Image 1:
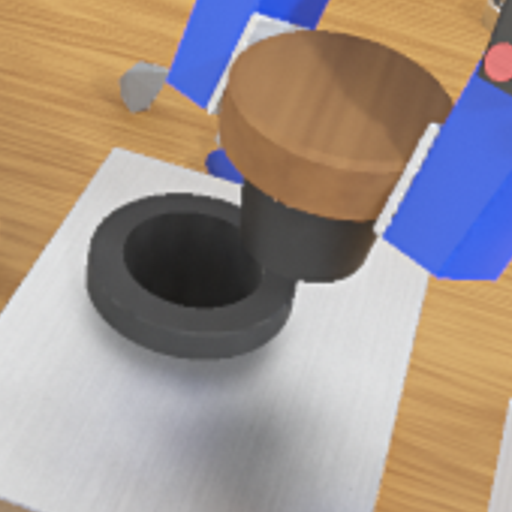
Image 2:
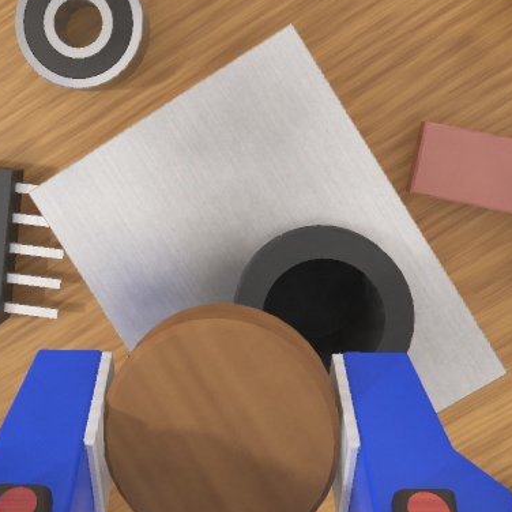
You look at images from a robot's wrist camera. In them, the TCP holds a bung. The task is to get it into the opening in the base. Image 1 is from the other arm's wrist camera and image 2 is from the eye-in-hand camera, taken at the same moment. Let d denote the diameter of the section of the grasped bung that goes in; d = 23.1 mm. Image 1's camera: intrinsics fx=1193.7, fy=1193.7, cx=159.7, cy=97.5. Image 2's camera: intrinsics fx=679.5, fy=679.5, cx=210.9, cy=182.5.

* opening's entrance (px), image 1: [194, 257]
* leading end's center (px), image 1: [303, 236]
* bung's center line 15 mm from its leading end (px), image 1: [325, 159]
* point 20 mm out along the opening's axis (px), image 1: [210, 160]
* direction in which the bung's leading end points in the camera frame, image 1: [-0.14, 0.80, 0.58]
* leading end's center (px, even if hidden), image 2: [233, 369]
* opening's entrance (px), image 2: [323, 318]
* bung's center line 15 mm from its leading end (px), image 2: [226, 403]
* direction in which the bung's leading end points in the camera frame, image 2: [0.11, -0.07, 0.99]
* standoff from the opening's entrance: 15 mm
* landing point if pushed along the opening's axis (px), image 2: [235, 343]
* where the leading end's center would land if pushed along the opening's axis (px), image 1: [286, 307]
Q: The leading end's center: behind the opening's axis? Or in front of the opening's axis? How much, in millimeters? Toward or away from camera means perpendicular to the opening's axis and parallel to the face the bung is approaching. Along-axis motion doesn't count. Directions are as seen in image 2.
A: 3 mm behind
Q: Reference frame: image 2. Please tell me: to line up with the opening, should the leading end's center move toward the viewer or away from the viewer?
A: toward
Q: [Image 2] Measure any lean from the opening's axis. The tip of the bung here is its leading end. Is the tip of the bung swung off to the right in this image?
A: Yes.
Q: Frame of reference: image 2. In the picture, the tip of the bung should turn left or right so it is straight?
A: left
